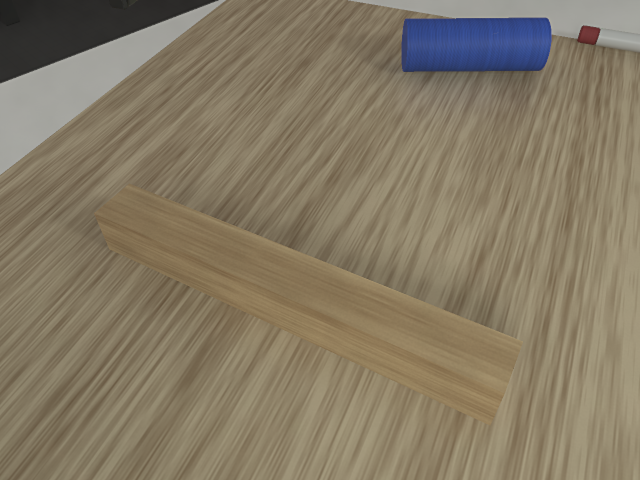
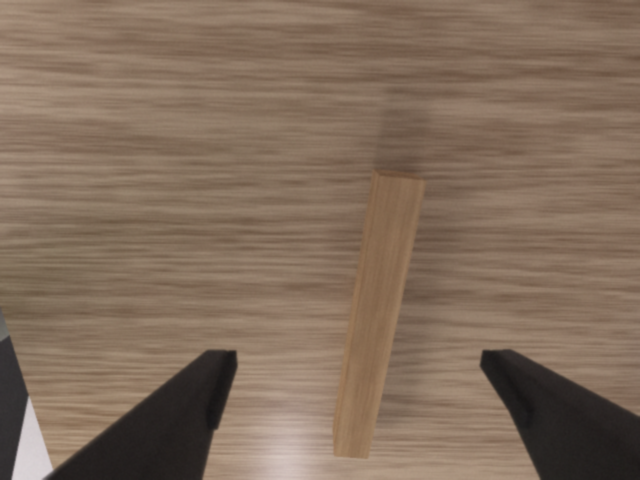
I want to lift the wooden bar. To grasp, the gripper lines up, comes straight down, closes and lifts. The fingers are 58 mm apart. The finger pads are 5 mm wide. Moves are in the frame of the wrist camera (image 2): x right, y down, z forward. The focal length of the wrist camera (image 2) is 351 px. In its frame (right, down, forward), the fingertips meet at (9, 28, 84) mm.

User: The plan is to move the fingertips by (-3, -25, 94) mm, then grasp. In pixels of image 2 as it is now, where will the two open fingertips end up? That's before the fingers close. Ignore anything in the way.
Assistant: (275, 245) and (389, 245)

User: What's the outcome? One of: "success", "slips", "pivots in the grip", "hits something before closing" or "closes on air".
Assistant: hits something before closing
